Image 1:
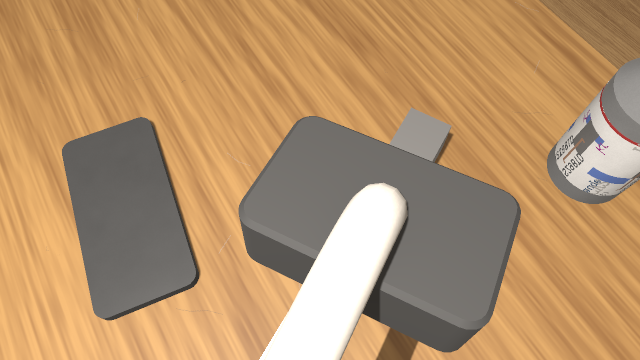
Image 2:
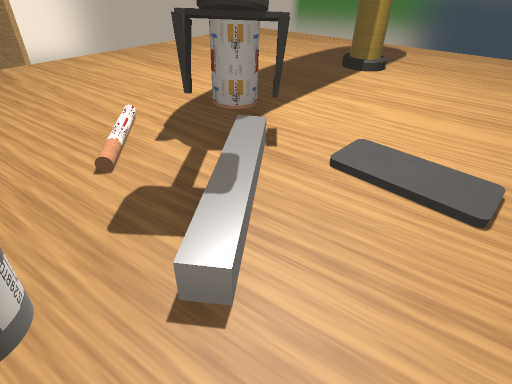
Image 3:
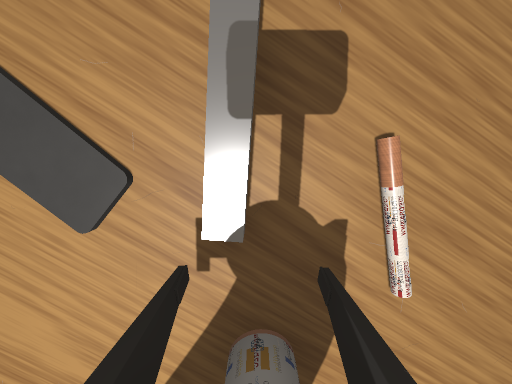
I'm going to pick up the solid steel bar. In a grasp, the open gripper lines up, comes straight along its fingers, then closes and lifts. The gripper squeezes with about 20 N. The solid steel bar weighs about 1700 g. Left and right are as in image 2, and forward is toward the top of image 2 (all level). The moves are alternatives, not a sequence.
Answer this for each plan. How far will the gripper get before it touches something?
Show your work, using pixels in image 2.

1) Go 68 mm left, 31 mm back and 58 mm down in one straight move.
Path of the gripper's tip: (231, 95) to (169, 153)
Height above the table: 47 mm to -11 mm
After 30 mm, a finger hits the solid steel bar at (252, 116).
Answer: About 30 mm

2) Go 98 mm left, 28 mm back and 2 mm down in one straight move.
Path of the gripper's tip: (231, 95) to (133, 102)
Height above the table: 47 mm to 45 mm
Nothing is in the way.
Answer: All the way

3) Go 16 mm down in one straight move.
Path of the gripper's tip: (231, 95) to (231, 109)
Height above the table: 47 mm to 31 mm
Nothing is in the way.
Answer: All the way

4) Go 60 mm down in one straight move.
Path of the gripper's tip: (231, 95) to (232, 144)
Height above the table: 47 mm to -13 mm
After 47 mm, a finger hits the table at (194, 131).
Answer: About 47 mm
